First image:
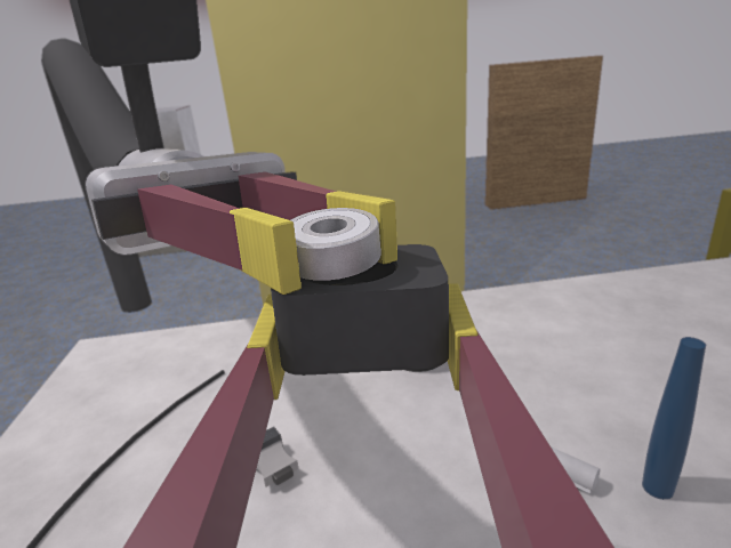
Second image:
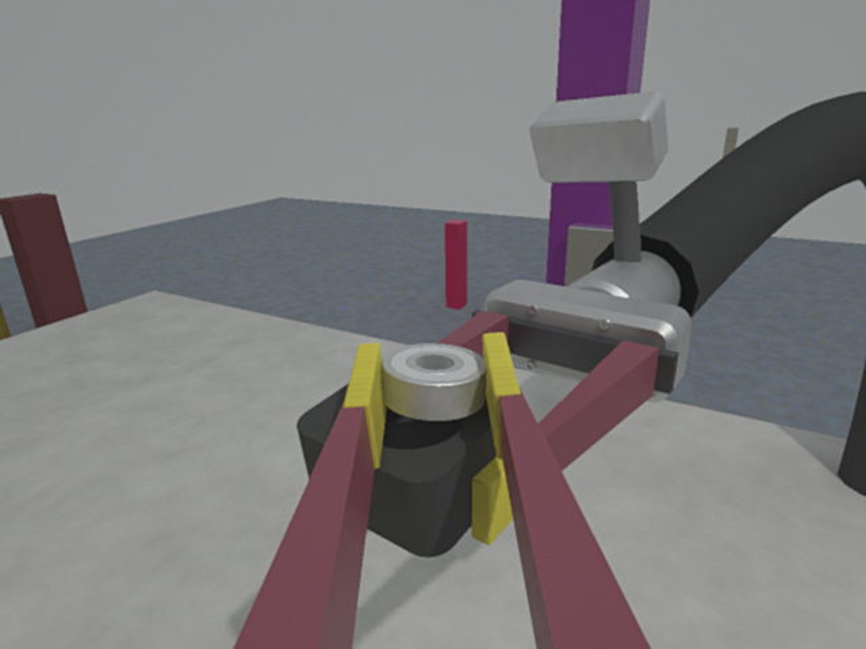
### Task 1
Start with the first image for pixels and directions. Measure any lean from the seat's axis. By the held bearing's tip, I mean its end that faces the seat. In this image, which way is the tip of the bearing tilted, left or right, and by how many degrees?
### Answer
Right, 2 degrees
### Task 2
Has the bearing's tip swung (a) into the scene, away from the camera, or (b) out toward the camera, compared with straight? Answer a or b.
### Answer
a
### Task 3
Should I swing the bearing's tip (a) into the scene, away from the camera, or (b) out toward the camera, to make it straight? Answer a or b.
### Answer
b
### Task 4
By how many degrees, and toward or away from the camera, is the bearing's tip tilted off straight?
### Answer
9 degrees, away from the camera.
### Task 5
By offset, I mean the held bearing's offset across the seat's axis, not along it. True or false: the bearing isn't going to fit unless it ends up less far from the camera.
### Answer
False
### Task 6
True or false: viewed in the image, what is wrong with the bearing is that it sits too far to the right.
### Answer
False
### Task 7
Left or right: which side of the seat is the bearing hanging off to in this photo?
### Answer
left
